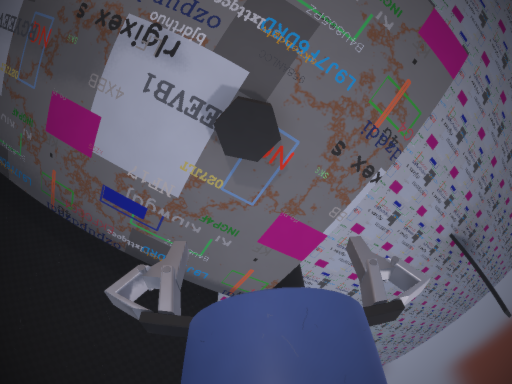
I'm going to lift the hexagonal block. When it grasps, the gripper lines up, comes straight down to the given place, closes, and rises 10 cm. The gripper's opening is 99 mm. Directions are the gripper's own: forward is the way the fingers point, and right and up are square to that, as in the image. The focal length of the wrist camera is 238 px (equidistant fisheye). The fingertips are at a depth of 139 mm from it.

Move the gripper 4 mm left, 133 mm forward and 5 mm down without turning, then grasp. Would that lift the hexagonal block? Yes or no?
No
